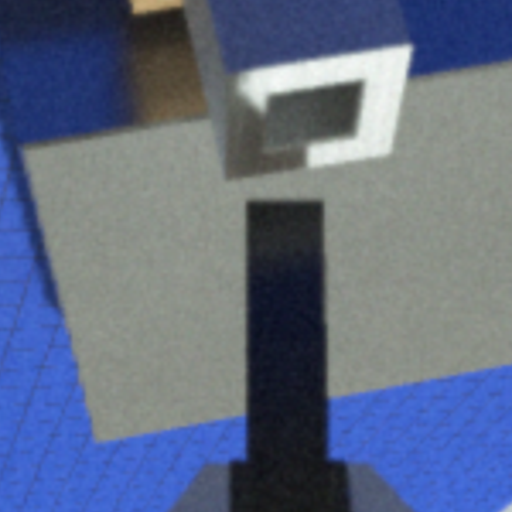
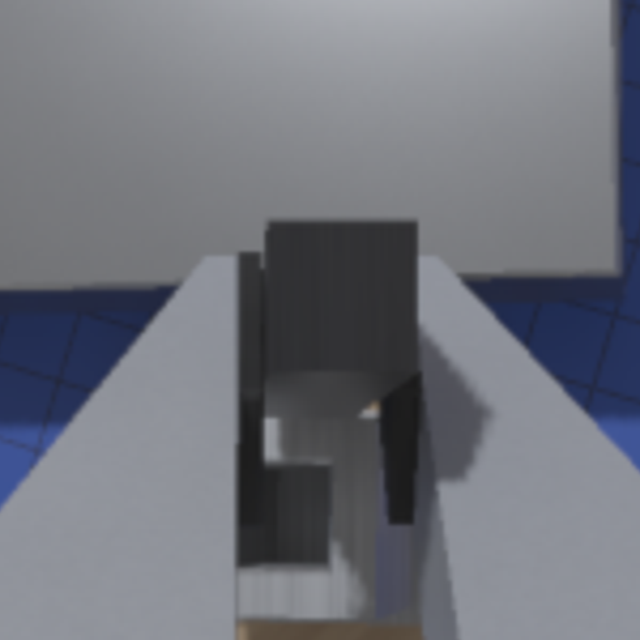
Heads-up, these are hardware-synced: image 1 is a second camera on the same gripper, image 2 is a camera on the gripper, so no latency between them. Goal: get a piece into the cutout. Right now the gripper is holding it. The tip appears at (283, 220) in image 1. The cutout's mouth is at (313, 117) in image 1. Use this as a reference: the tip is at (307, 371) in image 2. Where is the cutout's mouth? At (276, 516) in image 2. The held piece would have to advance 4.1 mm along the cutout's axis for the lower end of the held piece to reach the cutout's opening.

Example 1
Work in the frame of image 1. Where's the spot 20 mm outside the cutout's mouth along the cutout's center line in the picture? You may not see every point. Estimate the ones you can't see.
(353, 272)
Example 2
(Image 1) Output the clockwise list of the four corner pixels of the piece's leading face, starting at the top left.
(245, 199), (323, 199), (319, 240), (245, 240)
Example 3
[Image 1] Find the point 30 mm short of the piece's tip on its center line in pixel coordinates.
(286, 450)
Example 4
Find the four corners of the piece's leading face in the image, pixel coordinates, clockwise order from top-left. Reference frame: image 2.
(260, 325), (354, 324), (354, 418), (260, 418)
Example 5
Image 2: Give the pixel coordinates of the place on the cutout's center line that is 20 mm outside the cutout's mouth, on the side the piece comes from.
(235, 515)
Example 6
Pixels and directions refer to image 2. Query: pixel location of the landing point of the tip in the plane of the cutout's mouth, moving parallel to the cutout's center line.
(314, 374)
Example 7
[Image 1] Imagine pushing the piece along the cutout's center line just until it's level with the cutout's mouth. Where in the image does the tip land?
(276, 191)
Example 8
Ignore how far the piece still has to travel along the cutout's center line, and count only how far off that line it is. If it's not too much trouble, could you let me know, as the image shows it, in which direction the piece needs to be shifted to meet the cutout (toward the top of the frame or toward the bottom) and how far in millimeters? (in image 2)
Toward the bottom of the frame, 14 mm
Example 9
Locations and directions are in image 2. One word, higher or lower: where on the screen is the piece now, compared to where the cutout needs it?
higher
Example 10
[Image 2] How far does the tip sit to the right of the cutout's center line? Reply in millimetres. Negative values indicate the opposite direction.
4
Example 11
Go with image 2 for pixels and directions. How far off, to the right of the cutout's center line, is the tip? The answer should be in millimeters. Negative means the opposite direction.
4
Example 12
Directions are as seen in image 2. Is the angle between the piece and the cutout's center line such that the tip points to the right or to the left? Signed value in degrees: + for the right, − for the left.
-12
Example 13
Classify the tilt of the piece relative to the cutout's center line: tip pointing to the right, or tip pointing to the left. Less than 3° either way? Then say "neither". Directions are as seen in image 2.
left
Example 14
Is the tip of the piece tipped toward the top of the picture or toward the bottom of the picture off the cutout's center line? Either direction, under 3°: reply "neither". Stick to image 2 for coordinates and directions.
neither
